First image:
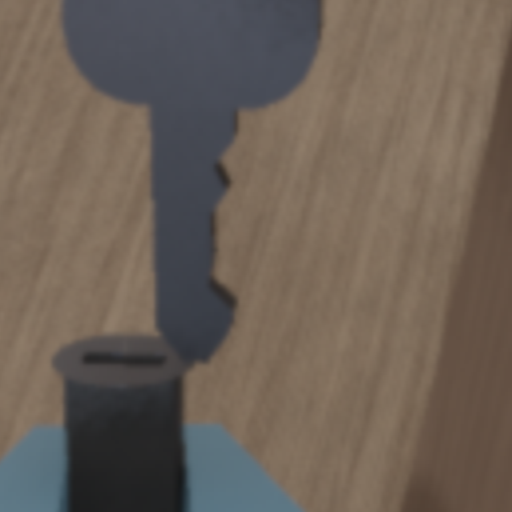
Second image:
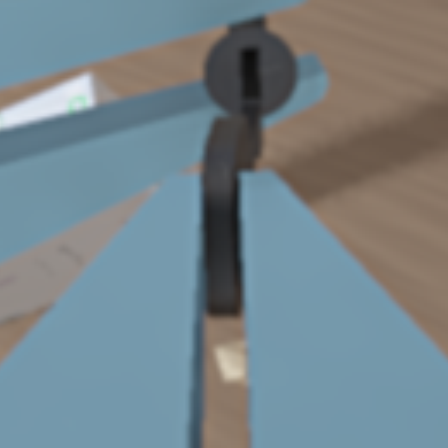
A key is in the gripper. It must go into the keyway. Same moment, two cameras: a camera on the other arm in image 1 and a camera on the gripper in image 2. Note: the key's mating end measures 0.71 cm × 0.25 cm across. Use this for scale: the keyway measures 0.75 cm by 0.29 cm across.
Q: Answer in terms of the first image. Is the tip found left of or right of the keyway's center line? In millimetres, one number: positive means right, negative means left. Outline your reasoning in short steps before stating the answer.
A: Tip at (198,356), keyway at (123,359)
Gap along the axis ≈ 0.6 mm
Pushed straight in, it lands at (198,362)
Its miss has a component of 74.1 px right
Scale that way ≈ 11.17 px/mm
Offset = 74.1 / 11.17 = 6.6 mm
=> 6.6
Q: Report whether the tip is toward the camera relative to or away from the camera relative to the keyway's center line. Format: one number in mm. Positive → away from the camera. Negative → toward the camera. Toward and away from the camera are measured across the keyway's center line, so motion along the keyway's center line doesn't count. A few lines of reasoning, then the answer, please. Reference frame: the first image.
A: The first image: tip at (198,356), keyway at (123,359)
The second image: tip at (254,121), keyway at (250,73)
Let g be the gap along the axis, d the offset away from the first image's camera, and s the offset to the right in the first image
s ≈ 6.6 mm
In the first image it looks 0.1 mm out along the axis: 0.93 g + 0.36 d - 0.01 s = 0.1
In the second image it looks 0.1 mm across the axis (right is positive): 0.99 d + 0.16 s = 0.1
Solving: g = 0.6 mm, d = -1.0 mm
=> -1.0
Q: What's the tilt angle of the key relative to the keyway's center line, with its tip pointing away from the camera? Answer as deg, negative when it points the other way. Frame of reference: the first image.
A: 7
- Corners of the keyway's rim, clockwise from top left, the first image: (86,351), (167,355), (162,367), (80,363)
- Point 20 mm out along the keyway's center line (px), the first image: (118,141)
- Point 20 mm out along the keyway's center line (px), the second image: (254,117)
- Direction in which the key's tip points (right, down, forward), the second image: [0.12, -0.31, 0.94]
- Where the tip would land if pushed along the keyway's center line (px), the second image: (254,120)
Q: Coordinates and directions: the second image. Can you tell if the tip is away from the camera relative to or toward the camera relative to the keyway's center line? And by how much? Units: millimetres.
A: Away, 6.7 mm
